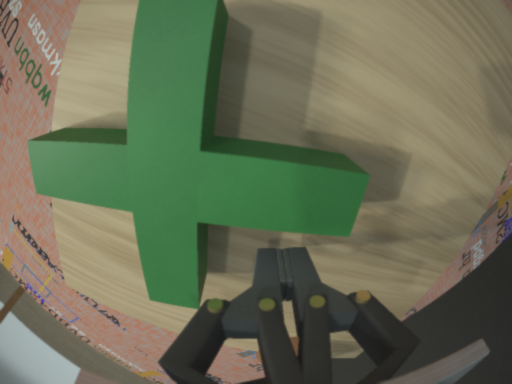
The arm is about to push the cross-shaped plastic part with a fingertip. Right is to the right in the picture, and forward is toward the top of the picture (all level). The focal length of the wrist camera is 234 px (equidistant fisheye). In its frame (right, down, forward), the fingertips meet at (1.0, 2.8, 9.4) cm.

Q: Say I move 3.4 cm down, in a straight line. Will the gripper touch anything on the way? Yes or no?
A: Yes

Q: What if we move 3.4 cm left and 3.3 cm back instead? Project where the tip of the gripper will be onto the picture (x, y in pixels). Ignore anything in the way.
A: (210, 306)

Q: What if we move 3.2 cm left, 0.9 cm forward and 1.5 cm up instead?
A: (193, 265)

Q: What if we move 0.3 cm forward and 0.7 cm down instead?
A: (280, 243)

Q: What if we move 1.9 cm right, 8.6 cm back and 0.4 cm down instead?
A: (299, 346)

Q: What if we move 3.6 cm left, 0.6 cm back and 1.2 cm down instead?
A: (202, 251)
